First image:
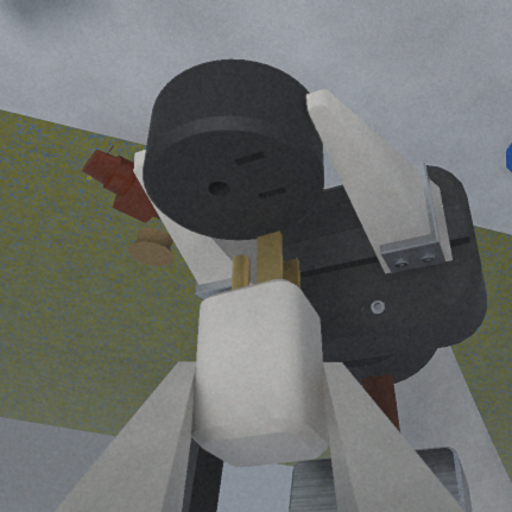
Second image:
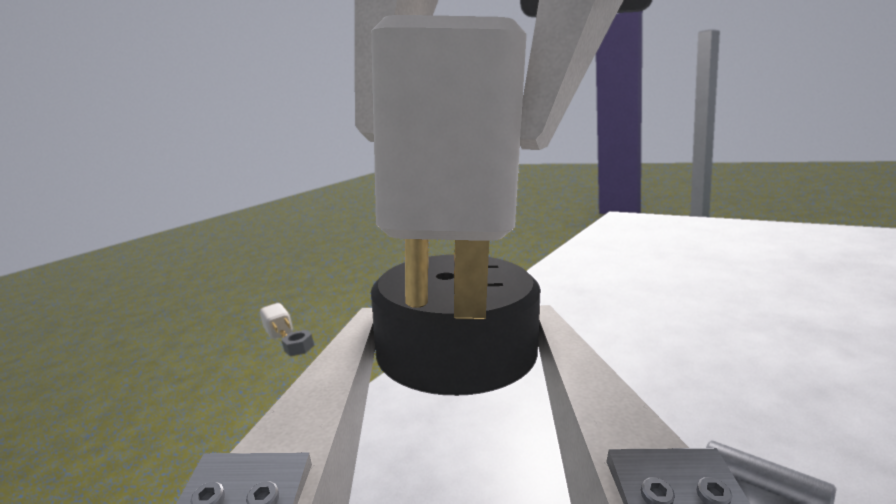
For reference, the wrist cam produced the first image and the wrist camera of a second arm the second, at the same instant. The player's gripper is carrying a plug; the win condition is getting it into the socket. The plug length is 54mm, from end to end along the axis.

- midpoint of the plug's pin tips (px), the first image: [261, 253]
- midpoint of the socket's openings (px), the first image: [241, 182]
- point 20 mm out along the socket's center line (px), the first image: [238, 253]
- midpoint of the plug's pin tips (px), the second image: [444, 304]
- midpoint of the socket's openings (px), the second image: [468, 275]
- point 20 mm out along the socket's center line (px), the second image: [467, 201]
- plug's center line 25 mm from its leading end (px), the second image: [446, 186]
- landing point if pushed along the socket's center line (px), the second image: [444, 318]
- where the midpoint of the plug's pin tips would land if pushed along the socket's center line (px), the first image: [261, 243]
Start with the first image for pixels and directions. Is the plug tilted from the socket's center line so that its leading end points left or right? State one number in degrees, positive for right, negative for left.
-1
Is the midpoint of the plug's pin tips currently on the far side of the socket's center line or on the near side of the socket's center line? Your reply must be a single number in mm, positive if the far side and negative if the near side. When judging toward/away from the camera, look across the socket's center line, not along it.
24.5
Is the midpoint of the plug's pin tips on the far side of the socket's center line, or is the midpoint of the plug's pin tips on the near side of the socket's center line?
far side
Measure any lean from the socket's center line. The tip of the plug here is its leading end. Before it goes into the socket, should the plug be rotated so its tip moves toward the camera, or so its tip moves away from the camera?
It should be rotated so its tip moves toward the camera.
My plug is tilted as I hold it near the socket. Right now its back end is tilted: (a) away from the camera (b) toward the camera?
b
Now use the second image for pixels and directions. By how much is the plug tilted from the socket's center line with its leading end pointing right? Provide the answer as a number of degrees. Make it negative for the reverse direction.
-2
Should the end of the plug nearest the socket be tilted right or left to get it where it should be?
right
